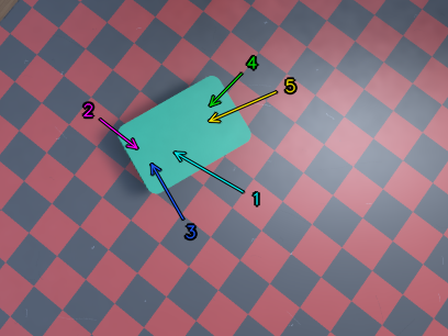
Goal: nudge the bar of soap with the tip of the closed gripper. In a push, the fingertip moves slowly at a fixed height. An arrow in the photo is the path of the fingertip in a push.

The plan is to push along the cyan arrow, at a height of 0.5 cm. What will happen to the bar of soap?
It slides, and turns clockwise by about 35° (seen from above).
